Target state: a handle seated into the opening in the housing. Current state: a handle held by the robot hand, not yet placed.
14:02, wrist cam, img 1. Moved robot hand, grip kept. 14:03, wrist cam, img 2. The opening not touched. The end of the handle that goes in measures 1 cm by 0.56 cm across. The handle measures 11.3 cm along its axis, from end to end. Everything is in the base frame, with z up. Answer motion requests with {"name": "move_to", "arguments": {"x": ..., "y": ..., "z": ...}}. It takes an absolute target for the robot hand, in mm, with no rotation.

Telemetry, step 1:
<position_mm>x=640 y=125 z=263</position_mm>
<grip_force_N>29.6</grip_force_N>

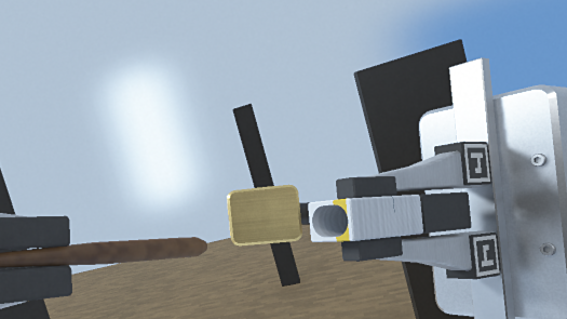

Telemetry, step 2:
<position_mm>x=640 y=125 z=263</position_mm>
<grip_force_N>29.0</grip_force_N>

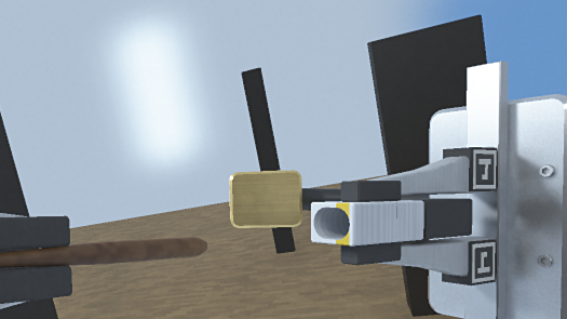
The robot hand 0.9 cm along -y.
{"name": "move_to", "arguments": {"x": 640, "y": 116, "z": 263}}
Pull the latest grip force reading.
29.0 N
